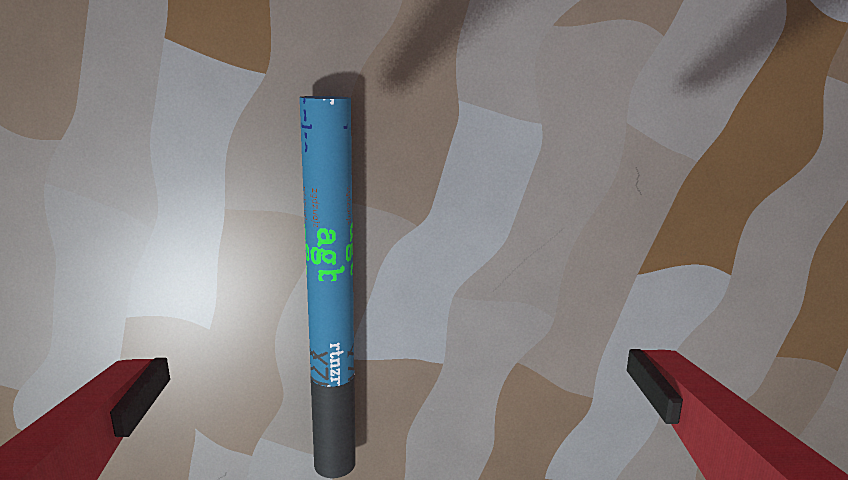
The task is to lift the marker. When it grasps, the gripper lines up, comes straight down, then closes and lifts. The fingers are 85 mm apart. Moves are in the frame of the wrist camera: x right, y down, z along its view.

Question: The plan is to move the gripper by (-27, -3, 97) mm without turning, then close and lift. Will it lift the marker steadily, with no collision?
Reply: Yes.

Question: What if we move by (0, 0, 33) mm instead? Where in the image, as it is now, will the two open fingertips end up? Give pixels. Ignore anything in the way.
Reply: (232, 336) and (577, 330)

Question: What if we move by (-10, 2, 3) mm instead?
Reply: (123, 376) and (567, 368)
